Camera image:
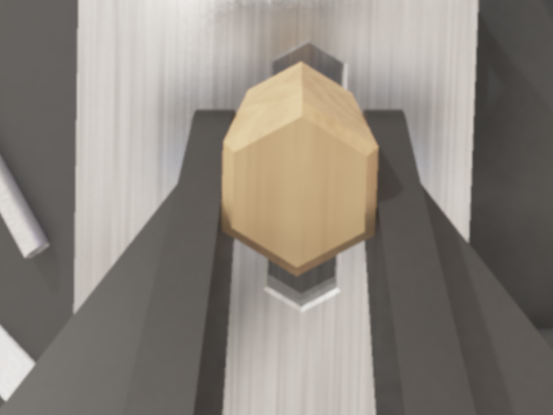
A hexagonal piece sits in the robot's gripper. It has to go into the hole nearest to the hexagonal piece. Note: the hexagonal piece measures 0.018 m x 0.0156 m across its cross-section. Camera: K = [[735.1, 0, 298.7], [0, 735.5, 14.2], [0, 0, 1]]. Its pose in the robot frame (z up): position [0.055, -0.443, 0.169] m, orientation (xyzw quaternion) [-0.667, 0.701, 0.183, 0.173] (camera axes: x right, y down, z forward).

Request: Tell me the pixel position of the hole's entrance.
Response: (307, 83)
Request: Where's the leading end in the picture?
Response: (299, 119)
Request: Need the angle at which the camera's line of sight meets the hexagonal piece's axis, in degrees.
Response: 10.5°
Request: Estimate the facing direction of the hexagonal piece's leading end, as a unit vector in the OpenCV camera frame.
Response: [0.00, -0.04, 1.00]
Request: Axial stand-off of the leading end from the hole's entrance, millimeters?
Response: Can't tell exactly from nearly end-on: about 41 to 59 mm. A side view would settle it.
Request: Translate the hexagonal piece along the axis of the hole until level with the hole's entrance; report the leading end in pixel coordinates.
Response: (297, 74)
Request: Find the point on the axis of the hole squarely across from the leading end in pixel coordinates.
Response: (314, 134)
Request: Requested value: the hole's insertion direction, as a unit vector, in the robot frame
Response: [0.04, 0.49, -0.87]
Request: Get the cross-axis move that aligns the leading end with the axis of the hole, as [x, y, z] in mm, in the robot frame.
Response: [-2.3, -1.8, -1.2]
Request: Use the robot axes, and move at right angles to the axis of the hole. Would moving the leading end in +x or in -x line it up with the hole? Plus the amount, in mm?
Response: -x, 2.3 mm
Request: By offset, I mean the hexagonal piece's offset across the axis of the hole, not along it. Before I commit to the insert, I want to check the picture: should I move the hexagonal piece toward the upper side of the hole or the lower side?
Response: Move it toward the lower side in the picture.
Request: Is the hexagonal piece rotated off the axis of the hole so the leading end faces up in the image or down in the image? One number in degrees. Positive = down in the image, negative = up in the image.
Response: +0.2
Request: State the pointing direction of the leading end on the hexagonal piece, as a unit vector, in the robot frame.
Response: [0.04, 0.49, -0.87]
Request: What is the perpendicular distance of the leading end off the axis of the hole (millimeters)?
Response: 3.2 mm
